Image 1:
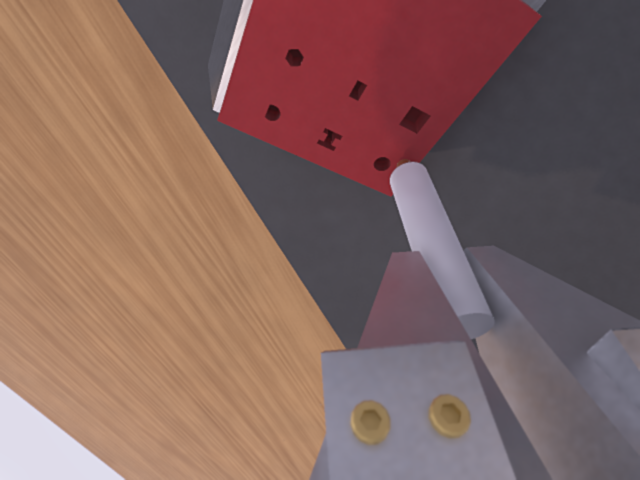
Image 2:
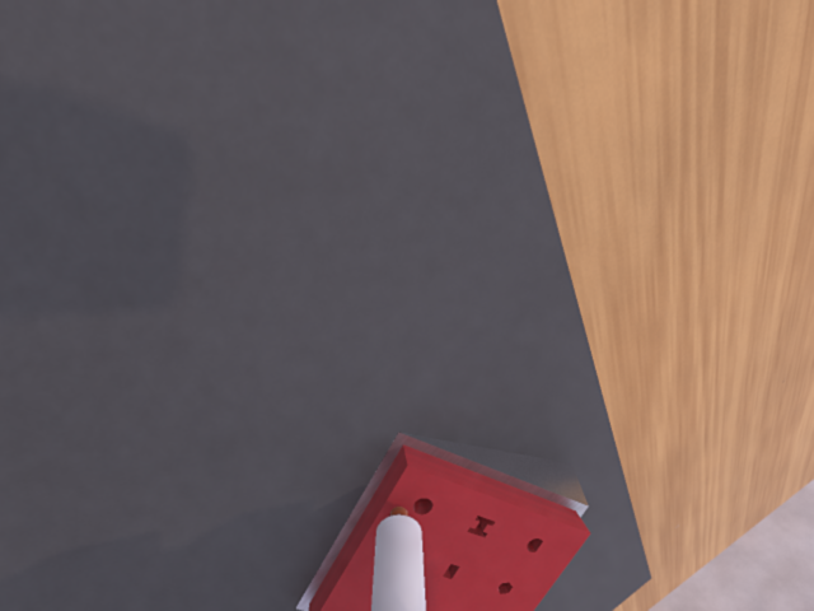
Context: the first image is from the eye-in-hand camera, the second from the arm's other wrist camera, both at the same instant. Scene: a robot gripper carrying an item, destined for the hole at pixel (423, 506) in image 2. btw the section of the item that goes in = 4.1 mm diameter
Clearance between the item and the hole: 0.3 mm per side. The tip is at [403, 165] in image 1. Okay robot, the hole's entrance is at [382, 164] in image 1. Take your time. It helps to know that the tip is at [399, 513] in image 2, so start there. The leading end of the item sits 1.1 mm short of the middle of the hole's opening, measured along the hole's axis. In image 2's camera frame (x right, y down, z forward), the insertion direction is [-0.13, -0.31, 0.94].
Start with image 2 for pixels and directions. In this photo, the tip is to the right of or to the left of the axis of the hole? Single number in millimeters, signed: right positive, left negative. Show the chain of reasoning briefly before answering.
Tip at [399, 513], hole at [423, 506]
Gap along the axis ≈ 1.1 mm
Pushed straight in, it lands at [398, 510]
Its miss has a component of 24.8 px left
Scale that way ≈ 4.39 px/mm
Offset = 24.8 / 4.39 = 5.6 mm
=> -5.6
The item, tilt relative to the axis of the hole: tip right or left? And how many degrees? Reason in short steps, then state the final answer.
Tip at [399, 513]
20 mm back along its center line: [398, 594]
If it were straight, that would be at [411, 593]
The difference has a component of 13.1 px left
At about 5.46 px/mm, that's 13.1 / 5.46 = 2.4 mm
Its tail end leans asin(2.4 / 20) = 7° that way, so its tip points right
=> 7° right
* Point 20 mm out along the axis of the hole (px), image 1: [387, 213]
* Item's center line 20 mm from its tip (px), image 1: [423, 215]
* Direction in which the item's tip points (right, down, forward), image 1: [-0.06, -0.72, 0.69]
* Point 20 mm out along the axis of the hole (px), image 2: [440, 582]
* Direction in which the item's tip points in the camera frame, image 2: [-0.01, -0.31, 0.95]
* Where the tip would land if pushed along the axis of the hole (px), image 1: [403, 162]
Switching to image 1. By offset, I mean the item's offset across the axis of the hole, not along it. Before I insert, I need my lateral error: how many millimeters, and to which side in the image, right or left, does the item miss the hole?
5.6 mm, right
